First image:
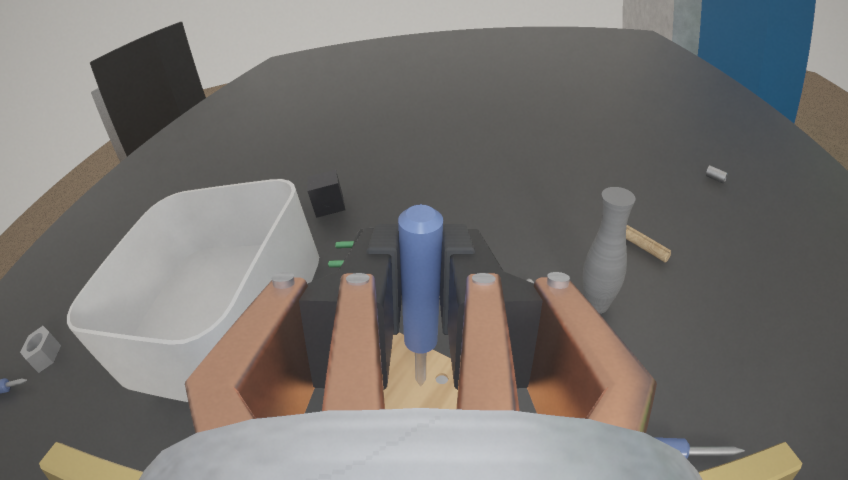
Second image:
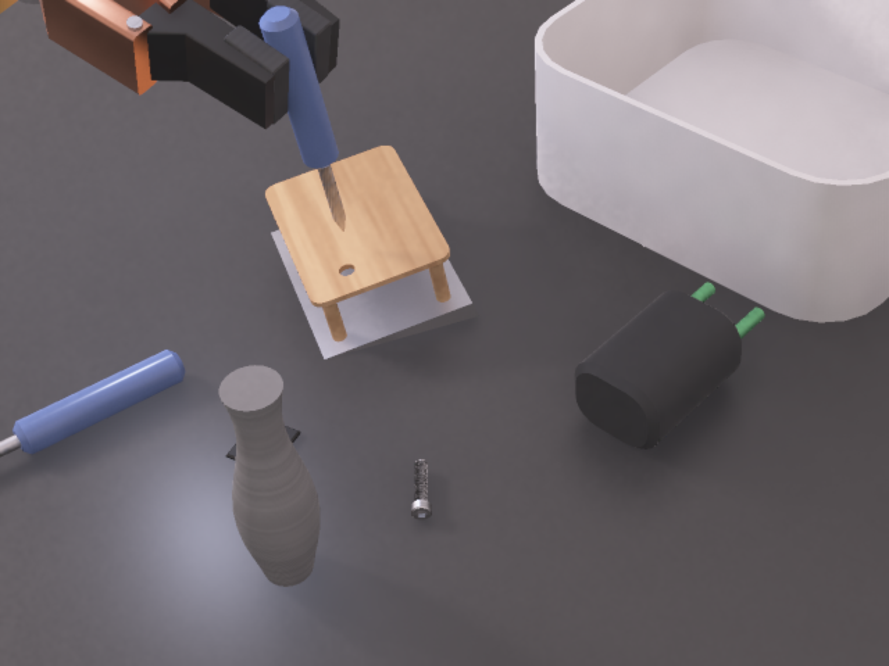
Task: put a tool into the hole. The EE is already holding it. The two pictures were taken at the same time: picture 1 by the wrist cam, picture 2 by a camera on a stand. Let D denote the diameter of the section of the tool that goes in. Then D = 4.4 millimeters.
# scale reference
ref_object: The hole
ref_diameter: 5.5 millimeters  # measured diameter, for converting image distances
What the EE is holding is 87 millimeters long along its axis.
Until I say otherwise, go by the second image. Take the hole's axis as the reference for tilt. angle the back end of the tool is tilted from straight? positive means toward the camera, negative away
+2°

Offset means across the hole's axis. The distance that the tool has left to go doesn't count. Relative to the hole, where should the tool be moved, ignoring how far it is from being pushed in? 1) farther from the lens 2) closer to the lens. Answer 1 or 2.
2

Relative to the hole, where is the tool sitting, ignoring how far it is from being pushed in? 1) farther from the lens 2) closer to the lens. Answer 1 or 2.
1

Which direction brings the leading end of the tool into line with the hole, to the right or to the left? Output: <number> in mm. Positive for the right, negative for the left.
-2.7

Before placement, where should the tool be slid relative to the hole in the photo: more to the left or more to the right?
It should be slid more to the left.
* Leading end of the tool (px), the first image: x=420, y=386
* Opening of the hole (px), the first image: x=441, y=378
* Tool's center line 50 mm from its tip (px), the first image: x=420, y=307
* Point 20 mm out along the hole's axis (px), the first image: x=442, y=354
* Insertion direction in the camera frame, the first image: [0.03, 0.75, 0.66]
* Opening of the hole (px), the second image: x=346, y=270
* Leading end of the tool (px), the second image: x=343, y=231
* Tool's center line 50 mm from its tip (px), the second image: x=307, y=113
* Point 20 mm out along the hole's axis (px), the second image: x=332, y=224
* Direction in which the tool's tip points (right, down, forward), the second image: [0.16, 0.66, 0.73]
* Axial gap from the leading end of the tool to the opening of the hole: 6.9 mm
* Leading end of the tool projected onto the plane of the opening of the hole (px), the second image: x=348, y=246
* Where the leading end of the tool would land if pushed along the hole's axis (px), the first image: x=421, y=393
